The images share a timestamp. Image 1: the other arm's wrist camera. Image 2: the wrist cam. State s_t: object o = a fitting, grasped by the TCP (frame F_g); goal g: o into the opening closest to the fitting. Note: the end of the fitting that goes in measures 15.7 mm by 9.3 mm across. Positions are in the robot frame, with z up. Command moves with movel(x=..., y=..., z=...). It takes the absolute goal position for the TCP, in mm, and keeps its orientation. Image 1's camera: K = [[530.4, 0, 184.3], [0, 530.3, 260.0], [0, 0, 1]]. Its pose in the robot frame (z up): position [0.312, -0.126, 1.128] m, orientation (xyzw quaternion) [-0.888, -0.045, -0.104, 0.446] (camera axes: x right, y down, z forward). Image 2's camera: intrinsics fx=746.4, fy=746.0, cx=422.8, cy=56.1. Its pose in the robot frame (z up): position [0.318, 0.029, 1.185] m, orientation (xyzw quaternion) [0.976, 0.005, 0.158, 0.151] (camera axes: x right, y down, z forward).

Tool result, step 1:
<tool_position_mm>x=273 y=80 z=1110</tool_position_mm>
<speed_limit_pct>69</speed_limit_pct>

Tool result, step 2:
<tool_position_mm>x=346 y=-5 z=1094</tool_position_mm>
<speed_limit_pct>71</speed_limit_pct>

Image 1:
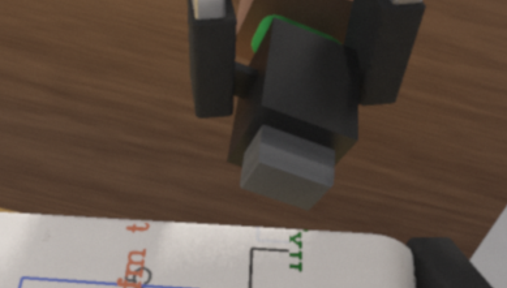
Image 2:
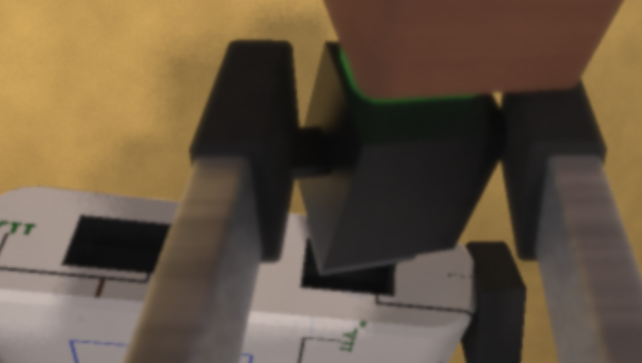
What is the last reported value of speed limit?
71%
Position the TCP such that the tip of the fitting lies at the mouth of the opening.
movel(x=347, y=-15, z=1085)
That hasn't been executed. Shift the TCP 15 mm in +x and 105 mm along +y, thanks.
movel(x=361, y=100, z=1094)
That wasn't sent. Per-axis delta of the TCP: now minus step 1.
x=73 y=-85 z=-16
